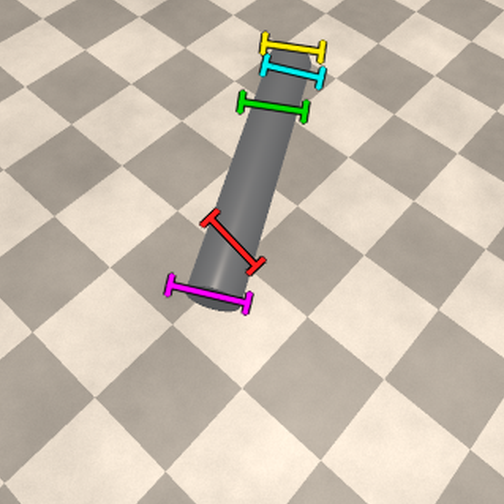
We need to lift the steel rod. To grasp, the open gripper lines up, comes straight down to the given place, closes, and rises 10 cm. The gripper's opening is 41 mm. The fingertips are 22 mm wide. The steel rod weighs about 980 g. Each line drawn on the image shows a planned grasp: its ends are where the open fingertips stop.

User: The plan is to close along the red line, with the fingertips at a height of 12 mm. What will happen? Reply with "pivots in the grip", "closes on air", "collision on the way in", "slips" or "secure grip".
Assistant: collision on the way in
